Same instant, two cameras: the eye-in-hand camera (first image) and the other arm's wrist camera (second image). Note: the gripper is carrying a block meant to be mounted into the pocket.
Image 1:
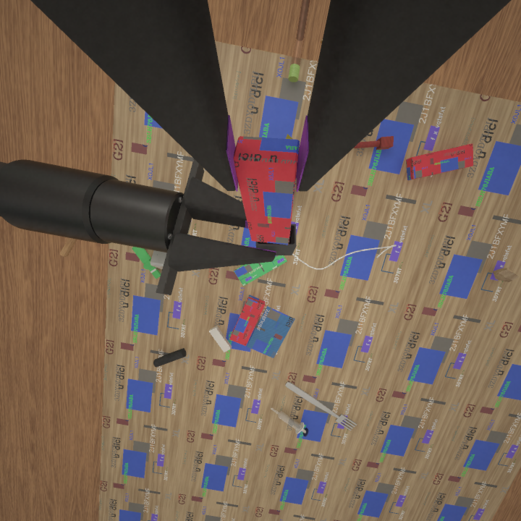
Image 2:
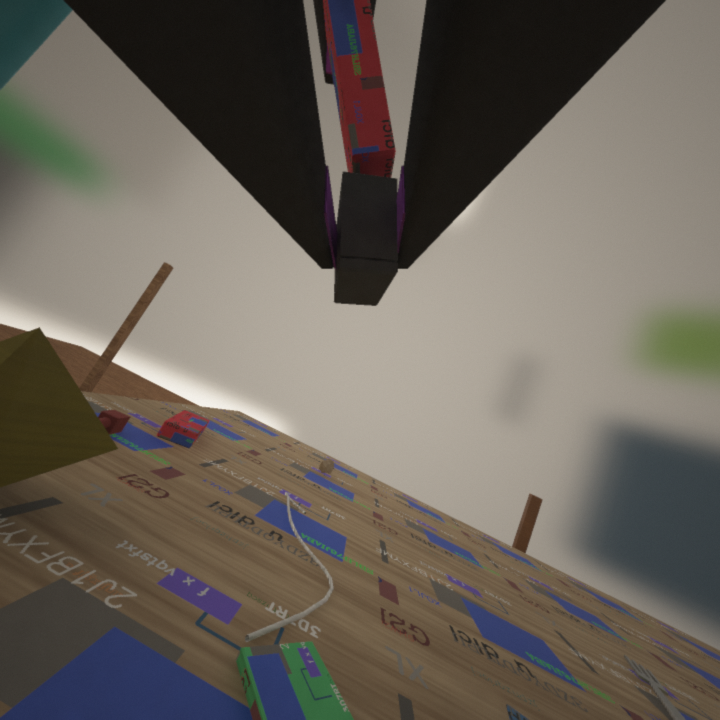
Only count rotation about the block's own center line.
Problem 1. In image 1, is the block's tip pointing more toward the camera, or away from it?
Away
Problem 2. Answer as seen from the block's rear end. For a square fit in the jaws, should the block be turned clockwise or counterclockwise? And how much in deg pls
8.0° counterclockwise
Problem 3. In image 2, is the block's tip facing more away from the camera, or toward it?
Toward
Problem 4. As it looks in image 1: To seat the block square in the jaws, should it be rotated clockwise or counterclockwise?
Counterclockwise
